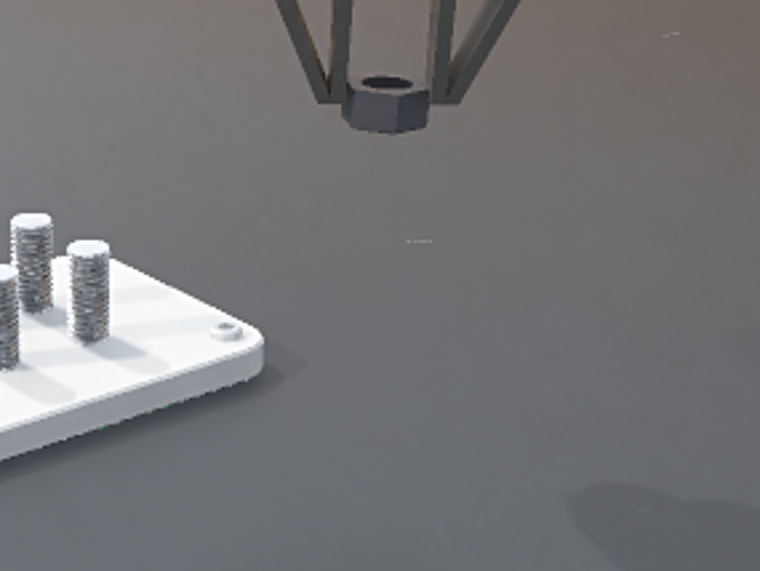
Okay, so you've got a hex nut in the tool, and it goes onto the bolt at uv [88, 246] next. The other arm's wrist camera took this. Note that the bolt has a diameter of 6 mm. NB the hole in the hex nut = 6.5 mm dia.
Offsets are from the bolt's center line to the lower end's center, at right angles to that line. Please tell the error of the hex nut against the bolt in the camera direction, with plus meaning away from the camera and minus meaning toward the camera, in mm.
-5.8 mm
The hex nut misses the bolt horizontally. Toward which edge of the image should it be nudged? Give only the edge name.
left
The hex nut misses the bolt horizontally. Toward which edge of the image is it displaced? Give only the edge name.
right
